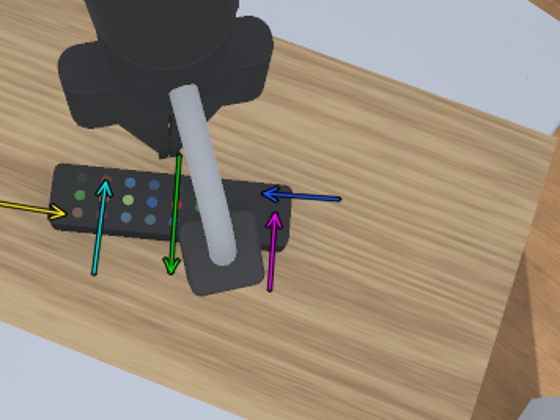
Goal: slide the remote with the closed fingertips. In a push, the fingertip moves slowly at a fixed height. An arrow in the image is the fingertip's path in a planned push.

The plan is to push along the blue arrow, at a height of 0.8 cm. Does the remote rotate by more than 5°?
No
